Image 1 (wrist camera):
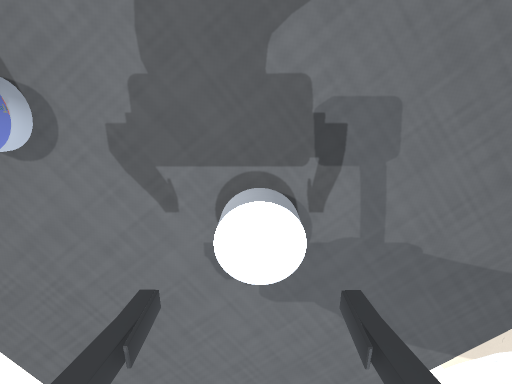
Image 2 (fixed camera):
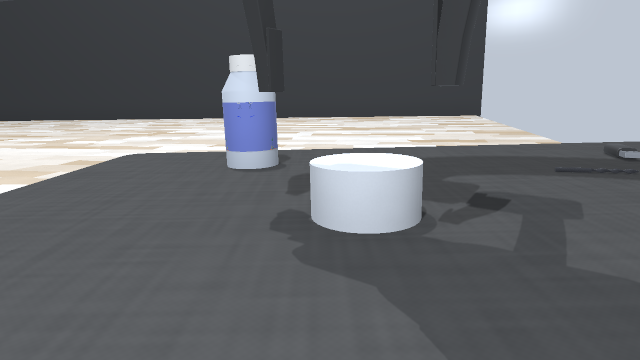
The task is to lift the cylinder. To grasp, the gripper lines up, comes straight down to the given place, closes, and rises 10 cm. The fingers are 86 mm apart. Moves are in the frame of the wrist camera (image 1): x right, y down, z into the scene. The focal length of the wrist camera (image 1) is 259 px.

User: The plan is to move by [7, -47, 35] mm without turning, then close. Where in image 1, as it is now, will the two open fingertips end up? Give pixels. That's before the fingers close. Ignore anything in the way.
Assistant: [192, 198] and [332, 198]

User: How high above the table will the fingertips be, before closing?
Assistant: 15 mm

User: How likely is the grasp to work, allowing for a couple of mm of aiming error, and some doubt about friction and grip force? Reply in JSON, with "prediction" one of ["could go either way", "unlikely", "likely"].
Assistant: {"prediction": "unlikely"}

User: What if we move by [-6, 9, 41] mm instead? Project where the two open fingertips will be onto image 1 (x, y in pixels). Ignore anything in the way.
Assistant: [174, 285] and [309, 286]

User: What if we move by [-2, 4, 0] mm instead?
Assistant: [156, 307] and [336, 308]
